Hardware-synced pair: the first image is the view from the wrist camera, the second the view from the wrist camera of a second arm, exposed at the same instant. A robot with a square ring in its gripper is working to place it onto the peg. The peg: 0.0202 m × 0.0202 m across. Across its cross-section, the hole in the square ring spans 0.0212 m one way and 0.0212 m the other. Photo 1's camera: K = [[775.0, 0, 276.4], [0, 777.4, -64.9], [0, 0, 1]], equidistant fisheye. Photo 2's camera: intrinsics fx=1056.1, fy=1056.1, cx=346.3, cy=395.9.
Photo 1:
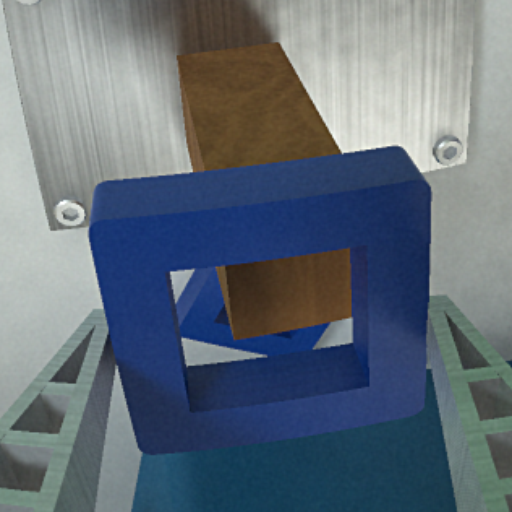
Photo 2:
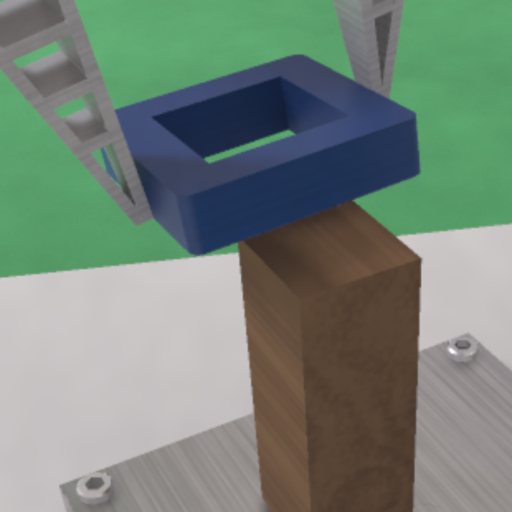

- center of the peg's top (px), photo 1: x=300, y=276
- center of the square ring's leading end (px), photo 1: x=263, y=291
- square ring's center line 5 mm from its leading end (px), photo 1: x=269, y=317
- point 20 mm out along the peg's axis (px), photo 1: x=342, y=380
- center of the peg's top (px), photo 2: x=327, y=245
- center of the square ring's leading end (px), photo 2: x=257, y=172
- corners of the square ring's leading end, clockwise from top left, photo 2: x=104, y=171, x=307, y=104, x=425, y=174, x=194, y=259
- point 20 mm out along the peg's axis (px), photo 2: x=323, y=120
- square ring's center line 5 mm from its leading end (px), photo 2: x=251, y=140
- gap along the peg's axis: 10.4 mm
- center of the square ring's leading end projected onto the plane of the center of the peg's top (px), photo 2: x=262, y=234
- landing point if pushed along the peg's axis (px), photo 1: x=247, y=240
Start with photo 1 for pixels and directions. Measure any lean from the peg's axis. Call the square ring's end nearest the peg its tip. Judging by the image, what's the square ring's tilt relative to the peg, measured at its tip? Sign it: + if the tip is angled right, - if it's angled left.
3°
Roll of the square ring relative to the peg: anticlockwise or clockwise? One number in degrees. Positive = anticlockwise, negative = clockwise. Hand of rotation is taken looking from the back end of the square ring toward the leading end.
0
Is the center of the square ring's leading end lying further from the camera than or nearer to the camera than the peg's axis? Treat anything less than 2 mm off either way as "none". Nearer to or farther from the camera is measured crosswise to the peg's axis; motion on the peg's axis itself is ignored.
nearer
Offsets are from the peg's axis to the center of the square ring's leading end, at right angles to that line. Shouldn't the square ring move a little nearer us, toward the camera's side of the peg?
No
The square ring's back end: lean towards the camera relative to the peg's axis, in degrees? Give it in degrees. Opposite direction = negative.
6
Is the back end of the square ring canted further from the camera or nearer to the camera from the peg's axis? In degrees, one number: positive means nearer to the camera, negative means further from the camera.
6
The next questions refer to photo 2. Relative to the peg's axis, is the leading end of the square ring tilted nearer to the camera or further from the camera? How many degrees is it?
nearer, 3°
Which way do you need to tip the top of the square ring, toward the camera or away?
toward
